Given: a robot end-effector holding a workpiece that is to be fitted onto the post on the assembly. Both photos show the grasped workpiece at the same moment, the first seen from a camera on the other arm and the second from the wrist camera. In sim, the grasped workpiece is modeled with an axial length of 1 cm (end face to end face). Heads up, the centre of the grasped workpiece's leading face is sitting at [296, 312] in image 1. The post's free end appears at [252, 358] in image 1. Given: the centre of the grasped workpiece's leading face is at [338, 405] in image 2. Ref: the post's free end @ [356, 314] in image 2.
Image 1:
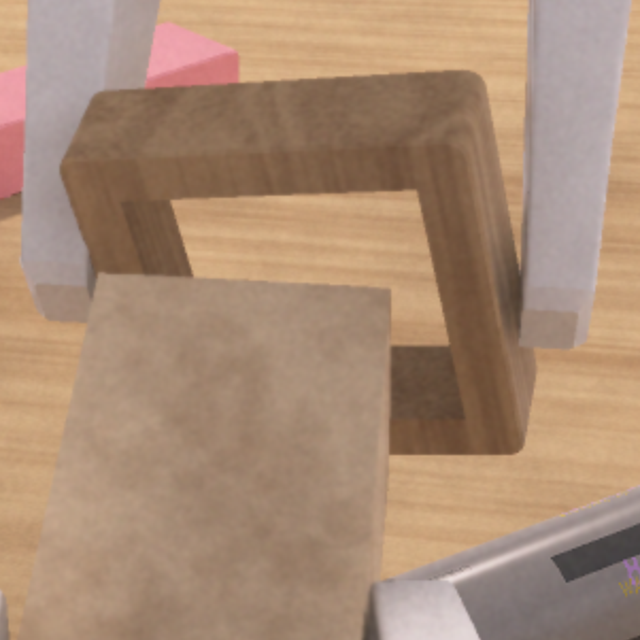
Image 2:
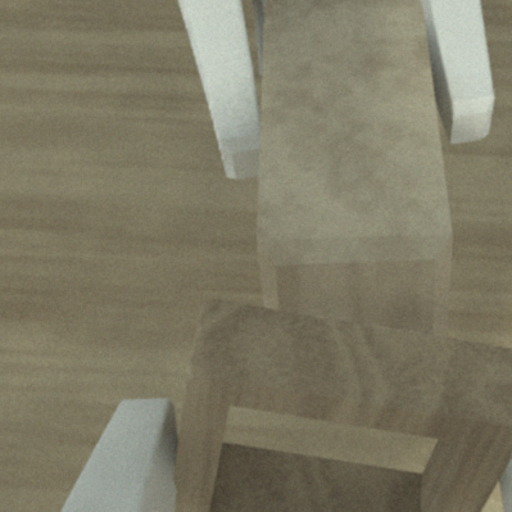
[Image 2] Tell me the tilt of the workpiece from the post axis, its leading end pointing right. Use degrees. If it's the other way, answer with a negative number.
6

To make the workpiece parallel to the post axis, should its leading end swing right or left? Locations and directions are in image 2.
left

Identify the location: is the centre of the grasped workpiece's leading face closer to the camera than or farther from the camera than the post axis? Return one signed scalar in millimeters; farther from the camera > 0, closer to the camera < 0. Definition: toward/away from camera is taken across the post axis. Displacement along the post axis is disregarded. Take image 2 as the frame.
4.7

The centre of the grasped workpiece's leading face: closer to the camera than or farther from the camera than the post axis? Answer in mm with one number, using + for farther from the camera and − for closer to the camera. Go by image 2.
4.7

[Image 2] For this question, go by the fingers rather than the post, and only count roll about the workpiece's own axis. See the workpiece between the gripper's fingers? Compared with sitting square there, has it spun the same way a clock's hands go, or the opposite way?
It has spun the same way as a clock's hands, by 11°.

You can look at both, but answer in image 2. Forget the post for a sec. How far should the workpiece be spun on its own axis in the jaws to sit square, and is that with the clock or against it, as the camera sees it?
11 degrees against the clock

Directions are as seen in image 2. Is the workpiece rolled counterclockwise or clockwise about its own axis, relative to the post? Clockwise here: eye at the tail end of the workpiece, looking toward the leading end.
clockwise

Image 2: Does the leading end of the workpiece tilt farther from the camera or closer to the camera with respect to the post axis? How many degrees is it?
closer, 5 degrees

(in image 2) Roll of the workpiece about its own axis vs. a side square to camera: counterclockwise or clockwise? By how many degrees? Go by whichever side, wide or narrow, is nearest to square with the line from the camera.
clockwise, 7 degrees
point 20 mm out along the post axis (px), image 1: [277, 183]
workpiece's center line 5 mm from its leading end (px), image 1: [307, 274]
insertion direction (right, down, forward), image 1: [-0.13, 0.72, -0.68]
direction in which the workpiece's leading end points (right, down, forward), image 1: [-0.25, 0.65, -0.72]
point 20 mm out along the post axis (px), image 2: [363, 460]
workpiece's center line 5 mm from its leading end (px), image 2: [335, 444]
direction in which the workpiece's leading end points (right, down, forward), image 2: [0.08, -0.74, 0.67]
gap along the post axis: 9.4 mm
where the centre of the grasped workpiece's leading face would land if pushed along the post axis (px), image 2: [336, 341]
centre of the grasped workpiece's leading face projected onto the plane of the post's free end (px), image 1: [285, 398]
